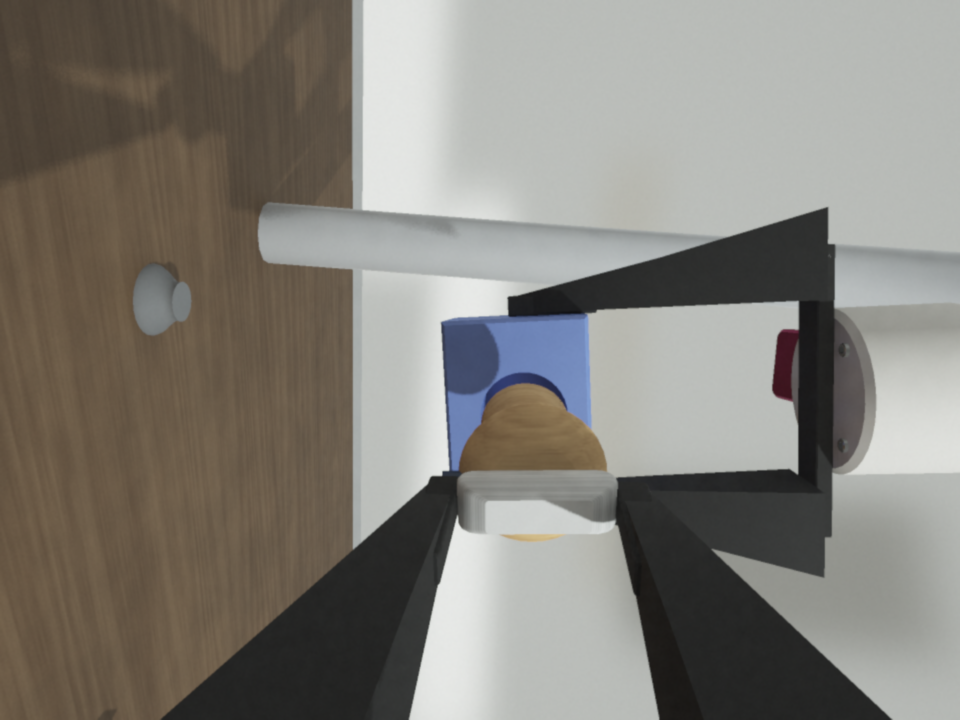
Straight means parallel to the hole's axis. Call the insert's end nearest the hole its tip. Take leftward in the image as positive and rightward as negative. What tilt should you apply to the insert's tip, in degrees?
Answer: -3.5°
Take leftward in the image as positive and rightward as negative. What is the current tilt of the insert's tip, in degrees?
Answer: 3.5°
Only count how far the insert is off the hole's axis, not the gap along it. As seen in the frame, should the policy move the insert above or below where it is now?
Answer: Below
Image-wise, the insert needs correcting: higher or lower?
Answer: Lower
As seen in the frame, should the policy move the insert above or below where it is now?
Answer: Below
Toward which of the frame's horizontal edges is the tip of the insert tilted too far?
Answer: Toward the top edge
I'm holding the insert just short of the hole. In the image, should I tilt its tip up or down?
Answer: Down
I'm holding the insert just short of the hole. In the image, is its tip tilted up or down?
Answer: Up
